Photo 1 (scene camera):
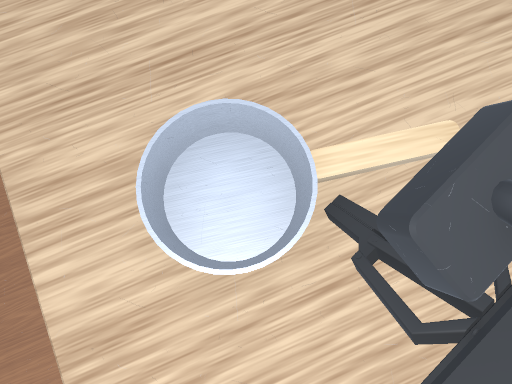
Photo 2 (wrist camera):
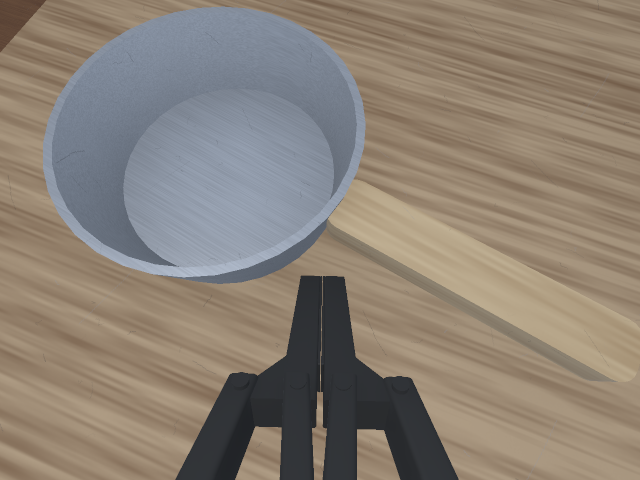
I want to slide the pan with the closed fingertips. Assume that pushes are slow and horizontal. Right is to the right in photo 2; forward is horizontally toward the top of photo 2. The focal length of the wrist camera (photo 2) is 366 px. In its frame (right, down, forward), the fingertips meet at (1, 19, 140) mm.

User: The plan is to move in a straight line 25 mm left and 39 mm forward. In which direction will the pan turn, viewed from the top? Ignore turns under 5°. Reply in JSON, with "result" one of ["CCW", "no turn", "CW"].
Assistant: {"result": "no turn"}
